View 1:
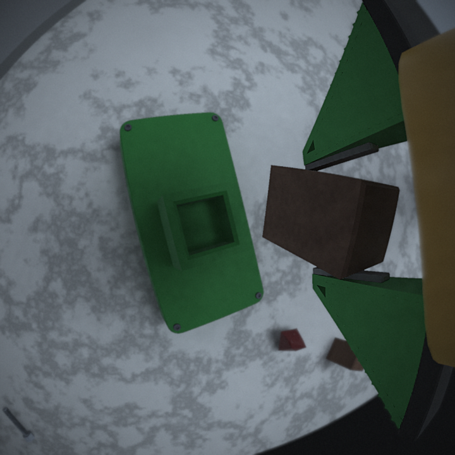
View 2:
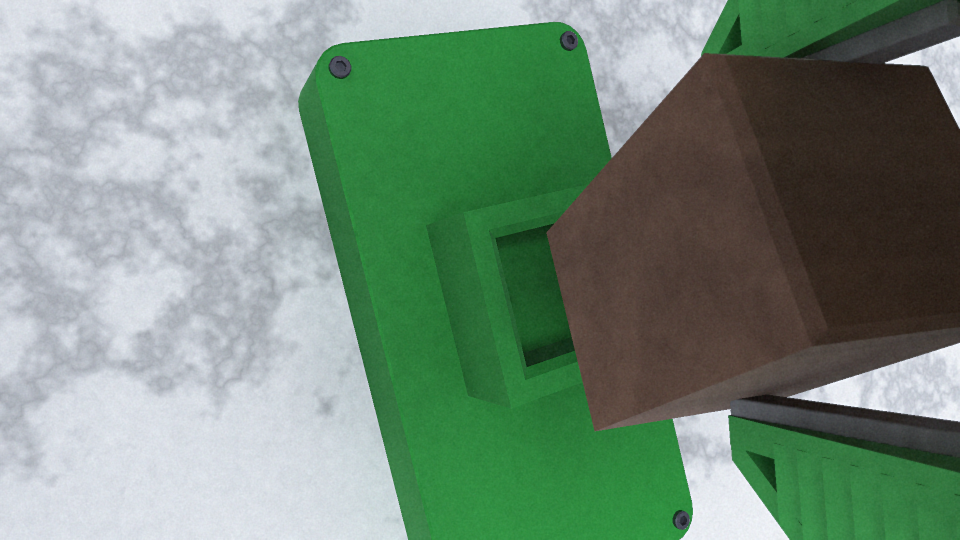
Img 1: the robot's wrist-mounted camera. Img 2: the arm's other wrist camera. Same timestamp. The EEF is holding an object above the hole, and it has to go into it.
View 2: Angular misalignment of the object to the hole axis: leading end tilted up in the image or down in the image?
Down
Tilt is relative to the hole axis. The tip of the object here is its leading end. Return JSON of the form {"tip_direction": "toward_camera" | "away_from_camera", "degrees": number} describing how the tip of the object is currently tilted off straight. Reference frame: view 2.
{"tip_direction": "away_from_camera", "degrees": 5}
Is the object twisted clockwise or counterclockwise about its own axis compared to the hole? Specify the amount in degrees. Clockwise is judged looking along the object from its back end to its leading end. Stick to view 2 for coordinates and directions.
11° clockwise
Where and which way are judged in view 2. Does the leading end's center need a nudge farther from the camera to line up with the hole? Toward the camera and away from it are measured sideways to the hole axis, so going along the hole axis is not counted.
Yes
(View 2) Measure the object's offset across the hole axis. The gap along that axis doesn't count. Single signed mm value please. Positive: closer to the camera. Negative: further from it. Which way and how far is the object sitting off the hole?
17.1
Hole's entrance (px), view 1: (207, 224)
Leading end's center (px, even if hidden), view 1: (291, 201)
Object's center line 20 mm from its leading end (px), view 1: (332, 214)
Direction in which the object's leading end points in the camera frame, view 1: [-0.48, -0.28, 0.84]
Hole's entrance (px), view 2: (571, 286)
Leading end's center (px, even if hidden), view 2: (653, 320)
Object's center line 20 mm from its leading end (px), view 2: (751, 260)
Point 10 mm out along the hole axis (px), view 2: (598, 284)
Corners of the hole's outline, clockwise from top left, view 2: (499, 237), (608, 210), (637, 331), (531, 368)
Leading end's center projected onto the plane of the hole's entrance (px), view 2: (497, 317)
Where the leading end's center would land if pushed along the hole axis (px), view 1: (236, 213)
